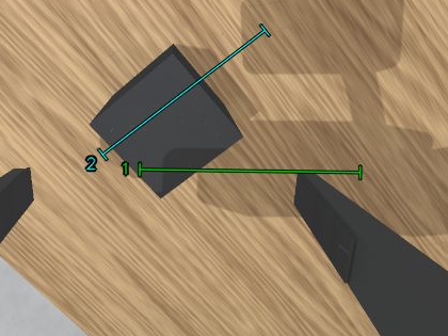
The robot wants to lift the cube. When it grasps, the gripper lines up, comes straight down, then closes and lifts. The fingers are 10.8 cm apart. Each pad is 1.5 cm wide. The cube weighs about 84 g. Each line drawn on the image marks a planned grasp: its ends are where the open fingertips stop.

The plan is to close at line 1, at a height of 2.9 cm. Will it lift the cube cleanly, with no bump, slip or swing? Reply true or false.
false
